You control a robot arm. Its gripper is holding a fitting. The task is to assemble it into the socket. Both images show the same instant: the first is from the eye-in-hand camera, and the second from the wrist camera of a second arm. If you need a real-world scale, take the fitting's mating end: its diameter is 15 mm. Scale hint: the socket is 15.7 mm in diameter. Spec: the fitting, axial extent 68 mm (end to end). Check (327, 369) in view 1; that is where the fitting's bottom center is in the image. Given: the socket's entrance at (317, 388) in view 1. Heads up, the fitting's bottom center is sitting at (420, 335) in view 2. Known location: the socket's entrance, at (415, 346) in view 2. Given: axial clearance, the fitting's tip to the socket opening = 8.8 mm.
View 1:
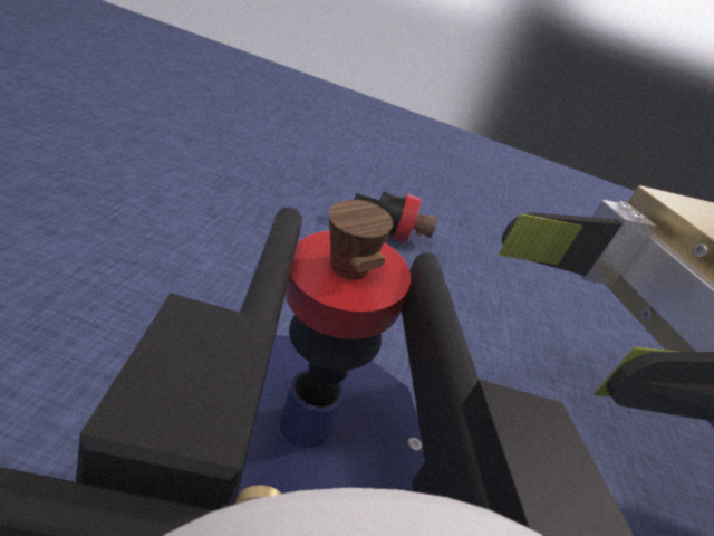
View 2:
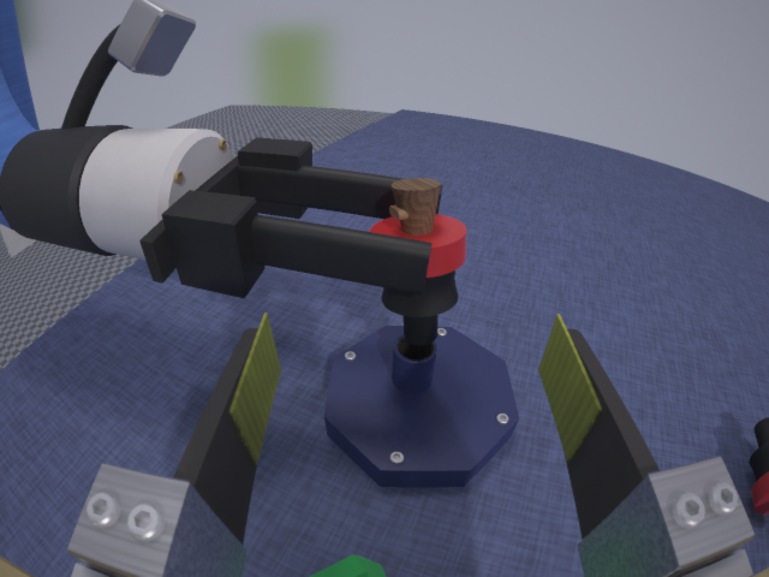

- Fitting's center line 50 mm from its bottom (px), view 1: (350, 267)
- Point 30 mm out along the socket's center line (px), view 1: (337, 330)
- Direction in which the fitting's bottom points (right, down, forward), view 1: [-0.17, 0.76, 0.63]
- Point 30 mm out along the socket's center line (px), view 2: (420, 294)
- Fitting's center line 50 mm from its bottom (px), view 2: (417, 230)
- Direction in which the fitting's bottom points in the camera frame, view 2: [0.07, 0.87, 0.49]
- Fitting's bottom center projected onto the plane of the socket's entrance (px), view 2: (419, 349)
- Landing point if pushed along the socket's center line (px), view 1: (322, 385)
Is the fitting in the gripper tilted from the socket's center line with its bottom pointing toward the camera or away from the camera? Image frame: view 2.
Toward
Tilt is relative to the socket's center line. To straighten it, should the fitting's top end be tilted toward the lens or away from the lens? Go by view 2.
Toward the lens, 6 degrees.
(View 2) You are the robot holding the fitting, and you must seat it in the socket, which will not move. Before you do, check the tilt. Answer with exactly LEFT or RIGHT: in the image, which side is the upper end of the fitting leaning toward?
LEFT
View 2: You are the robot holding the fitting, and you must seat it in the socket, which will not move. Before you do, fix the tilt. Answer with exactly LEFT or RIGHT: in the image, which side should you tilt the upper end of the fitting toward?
RIGHT
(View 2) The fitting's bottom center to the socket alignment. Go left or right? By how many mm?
Left, 2.1 mm
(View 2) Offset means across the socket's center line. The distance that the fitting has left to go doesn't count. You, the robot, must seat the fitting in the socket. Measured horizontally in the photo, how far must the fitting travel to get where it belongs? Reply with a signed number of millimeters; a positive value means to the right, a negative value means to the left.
-2.1 mm
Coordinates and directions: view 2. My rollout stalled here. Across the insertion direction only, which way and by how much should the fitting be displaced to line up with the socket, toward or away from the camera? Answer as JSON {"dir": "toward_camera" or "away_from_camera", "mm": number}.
{"dir": "away_from_camera", "mm": 1.8}
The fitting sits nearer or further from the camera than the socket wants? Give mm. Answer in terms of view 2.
Nearer, 1.8 mm.
